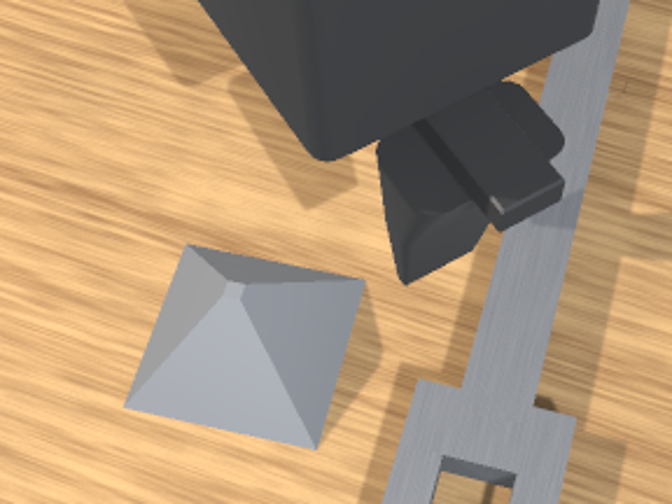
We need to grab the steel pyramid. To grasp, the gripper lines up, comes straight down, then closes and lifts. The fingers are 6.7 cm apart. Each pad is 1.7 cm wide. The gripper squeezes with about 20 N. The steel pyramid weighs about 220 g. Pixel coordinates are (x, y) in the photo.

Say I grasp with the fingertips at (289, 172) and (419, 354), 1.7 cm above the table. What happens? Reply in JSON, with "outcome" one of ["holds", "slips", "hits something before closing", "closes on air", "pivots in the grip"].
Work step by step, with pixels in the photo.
Way in: clear.
Between the pads: nothing. They close 0.7 cm short of it.
Answer: {"outcome": "closes on air"}
